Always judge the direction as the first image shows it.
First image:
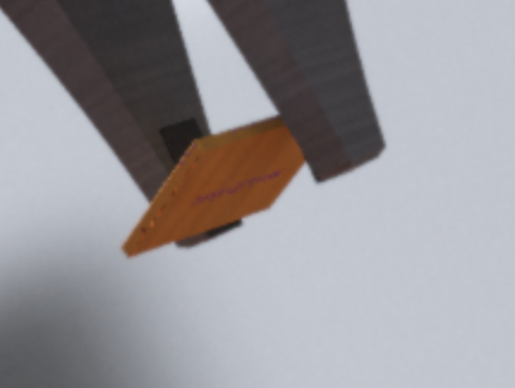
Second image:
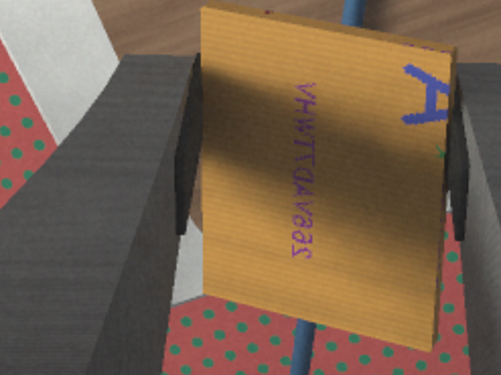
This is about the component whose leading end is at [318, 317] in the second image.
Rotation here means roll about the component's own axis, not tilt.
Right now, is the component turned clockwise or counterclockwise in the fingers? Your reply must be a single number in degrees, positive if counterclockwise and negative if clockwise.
+20
